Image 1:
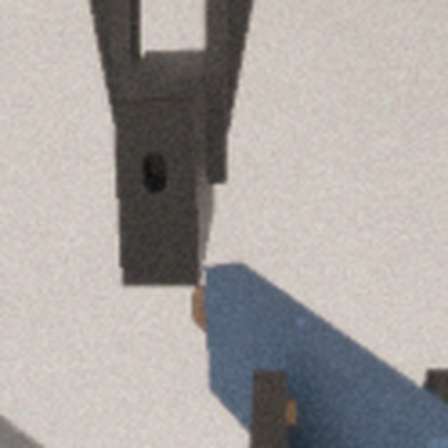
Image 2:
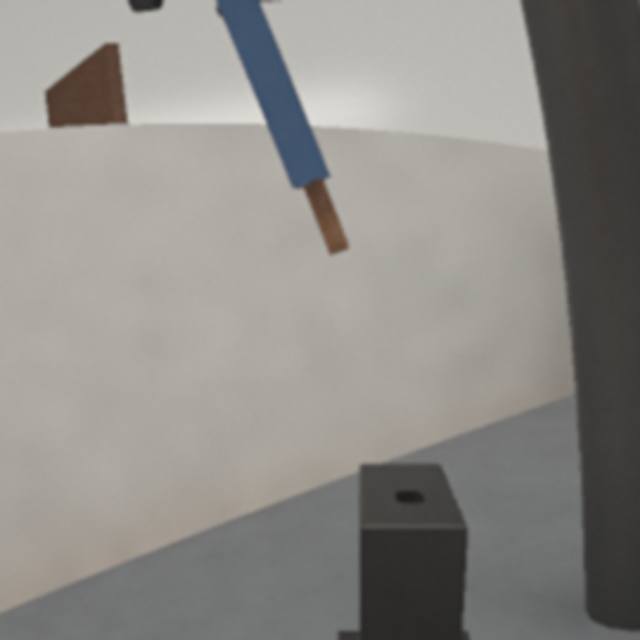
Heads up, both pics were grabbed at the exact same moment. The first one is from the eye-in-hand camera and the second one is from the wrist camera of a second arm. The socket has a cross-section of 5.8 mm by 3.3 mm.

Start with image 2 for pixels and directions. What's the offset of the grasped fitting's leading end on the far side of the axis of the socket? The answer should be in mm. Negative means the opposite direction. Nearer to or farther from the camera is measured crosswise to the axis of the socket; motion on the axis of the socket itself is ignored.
8.2
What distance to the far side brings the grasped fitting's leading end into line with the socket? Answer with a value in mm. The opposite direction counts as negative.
-8.2
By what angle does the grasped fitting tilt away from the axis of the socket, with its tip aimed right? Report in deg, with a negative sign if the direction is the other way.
20
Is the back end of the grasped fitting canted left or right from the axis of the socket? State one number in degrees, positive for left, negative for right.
20
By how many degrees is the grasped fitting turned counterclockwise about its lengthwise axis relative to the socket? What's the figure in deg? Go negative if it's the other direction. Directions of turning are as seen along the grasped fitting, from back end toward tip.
0
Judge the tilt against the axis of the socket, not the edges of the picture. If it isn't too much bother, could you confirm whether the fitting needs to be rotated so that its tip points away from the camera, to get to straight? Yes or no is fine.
No
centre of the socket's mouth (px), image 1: (154, 173)
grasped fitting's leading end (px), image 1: (201, 305)
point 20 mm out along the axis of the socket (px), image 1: (137, 216)
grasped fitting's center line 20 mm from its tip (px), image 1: (257, 355)
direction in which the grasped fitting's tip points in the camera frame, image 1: [-0.36, -0.24, 0.90]
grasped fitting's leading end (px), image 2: (340, 251)
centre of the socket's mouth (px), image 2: (409, 497)
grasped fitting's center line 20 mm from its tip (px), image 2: (280, 100)
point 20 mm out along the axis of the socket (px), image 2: (412, 325)
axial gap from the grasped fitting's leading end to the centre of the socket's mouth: 28.5 mm
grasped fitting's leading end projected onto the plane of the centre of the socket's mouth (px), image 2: (340, 478)
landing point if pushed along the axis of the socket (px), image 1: (214, 230)
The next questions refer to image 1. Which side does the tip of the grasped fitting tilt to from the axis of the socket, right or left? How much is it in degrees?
18 degrees left
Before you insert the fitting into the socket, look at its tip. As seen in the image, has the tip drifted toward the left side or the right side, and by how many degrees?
The left side, 18 degrees
